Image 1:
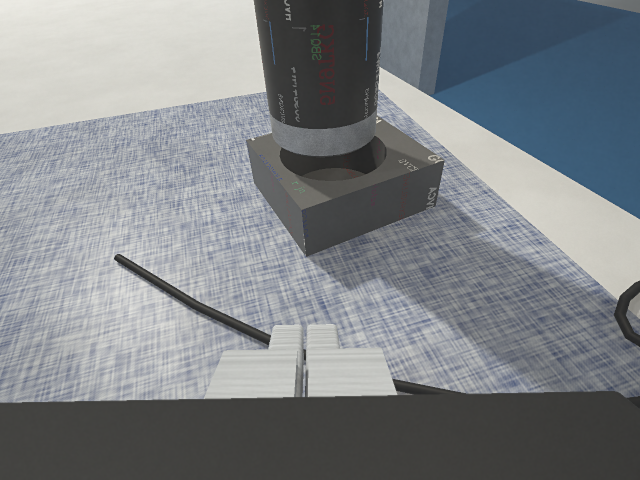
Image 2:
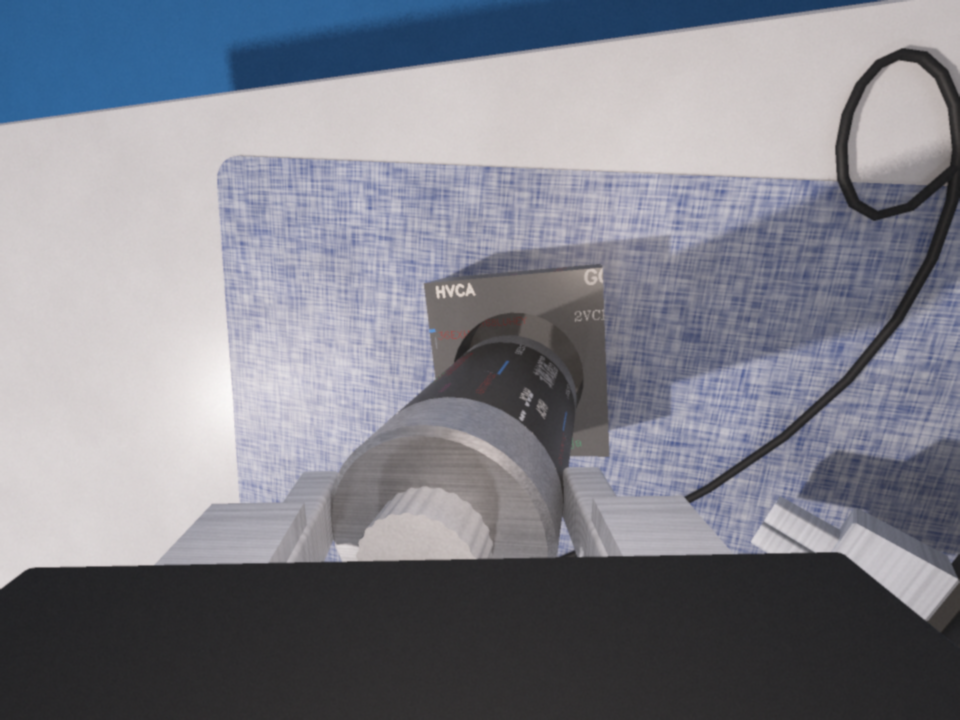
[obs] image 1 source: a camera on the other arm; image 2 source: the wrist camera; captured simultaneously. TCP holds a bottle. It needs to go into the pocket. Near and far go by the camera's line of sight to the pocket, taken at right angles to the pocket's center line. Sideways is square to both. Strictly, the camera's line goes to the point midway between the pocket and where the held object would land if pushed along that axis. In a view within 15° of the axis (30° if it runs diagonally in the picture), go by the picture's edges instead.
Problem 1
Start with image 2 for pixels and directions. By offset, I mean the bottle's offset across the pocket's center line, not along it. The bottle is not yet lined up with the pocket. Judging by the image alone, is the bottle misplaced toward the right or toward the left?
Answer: Toward the right

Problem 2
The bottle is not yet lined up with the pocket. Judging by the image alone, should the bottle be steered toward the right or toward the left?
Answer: Toward the left

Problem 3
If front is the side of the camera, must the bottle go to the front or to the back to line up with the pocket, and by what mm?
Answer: To the front, 4.8 mm.
